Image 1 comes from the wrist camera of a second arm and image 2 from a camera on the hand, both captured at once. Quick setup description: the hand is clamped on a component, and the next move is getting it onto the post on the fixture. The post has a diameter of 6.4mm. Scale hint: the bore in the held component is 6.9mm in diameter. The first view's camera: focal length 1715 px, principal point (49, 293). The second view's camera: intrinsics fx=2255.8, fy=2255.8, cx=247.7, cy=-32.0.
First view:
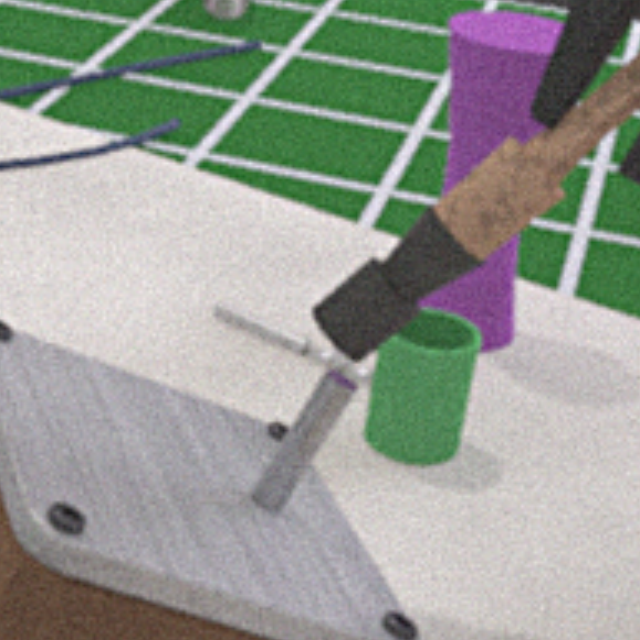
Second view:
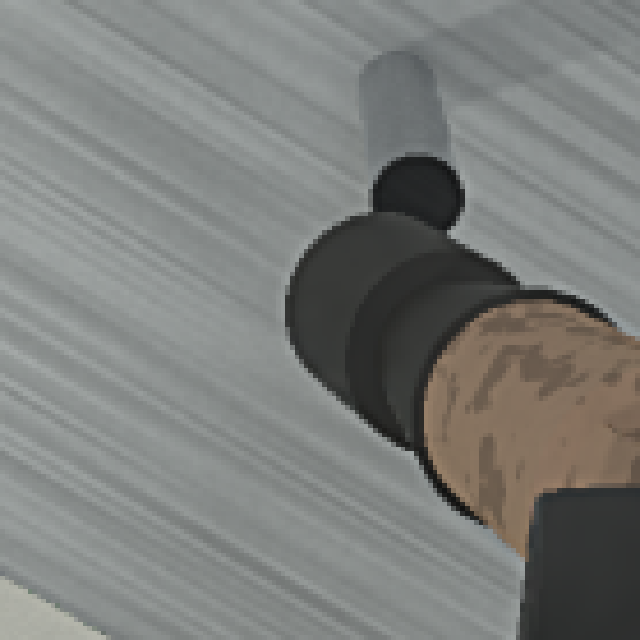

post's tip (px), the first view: (342, 380)
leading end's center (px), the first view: (334, 336)
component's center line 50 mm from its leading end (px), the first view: (570, 138)
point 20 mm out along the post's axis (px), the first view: (402, 283)
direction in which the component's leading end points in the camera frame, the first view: [-0.69, 0.64, 0.33]
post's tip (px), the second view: (417, 198)
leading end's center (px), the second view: (375, 304)
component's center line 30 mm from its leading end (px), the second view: (550, 424)
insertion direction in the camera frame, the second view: [0.01, -0.23, 0.97]
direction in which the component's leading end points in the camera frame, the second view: [-0.25, -0.07, 0.97]
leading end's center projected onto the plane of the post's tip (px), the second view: (370, 267)
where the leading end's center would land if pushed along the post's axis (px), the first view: (314, 369)
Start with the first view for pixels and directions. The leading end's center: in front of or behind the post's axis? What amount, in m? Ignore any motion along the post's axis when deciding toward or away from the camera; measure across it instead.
in front, 0.0032 m
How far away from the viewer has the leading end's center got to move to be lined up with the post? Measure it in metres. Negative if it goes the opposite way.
0.0032
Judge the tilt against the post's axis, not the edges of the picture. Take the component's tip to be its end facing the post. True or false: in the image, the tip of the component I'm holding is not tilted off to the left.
False
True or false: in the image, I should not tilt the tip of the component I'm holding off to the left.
True
